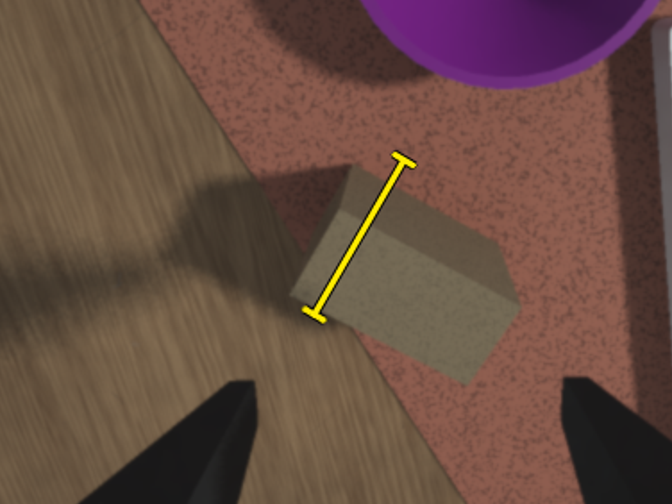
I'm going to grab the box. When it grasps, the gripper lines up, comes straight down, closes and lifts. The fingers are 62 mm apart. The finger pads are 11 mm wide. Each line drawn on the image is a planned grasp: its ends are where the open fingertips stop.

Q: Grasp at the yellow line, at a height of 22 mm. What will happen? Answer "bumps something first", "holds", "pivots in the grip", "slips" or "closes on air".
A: holds
